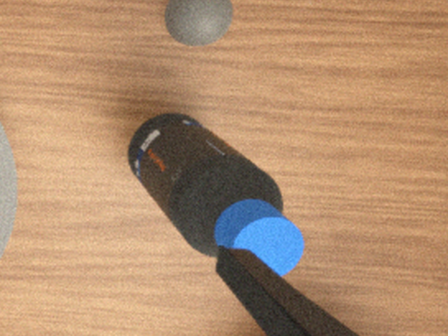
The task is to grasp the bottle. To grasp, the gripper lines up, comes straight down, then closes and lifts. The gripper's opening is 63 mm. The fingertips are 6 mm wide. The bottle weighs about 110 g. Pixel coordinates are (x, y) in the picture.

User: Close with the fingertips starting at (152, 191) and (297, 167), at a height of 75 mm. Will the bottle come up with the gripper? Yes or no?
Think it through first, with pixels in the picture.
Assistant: Way in: clear.
The fingers overlap it by 10 mm from their tips.
They meet a corner or a slope.
That's too steep for friction to hold.
Answer: No
